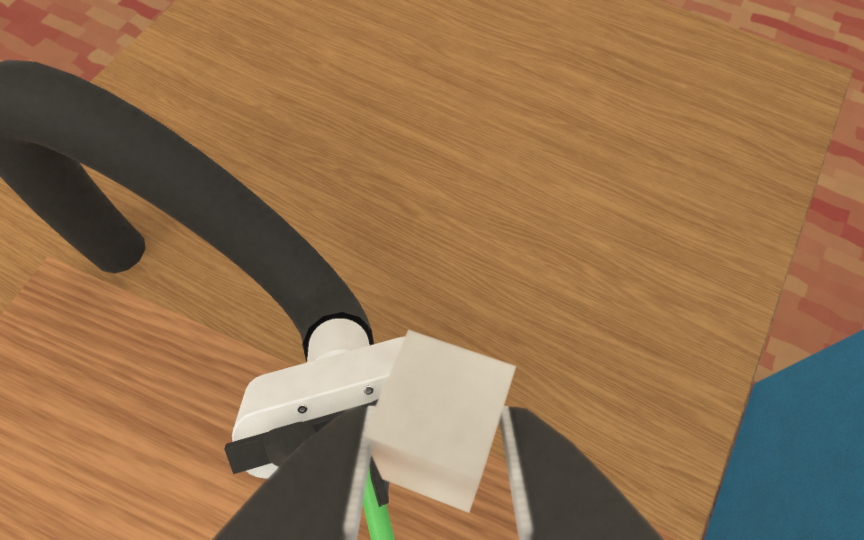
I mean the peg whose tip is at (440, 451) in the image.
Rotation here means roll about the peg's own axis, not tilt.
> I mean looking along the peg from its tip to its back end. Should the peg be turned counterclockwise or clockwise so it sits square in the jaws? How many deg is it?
clockwise, 20 degrees
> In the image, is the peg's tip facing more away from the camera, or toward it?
away
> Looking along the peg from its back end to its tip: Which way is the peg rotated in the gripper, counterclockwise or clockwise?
clockwise
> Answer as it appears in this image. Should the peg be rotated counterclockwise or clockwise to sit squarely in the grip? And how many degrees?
counterclockwise, 20 degrees
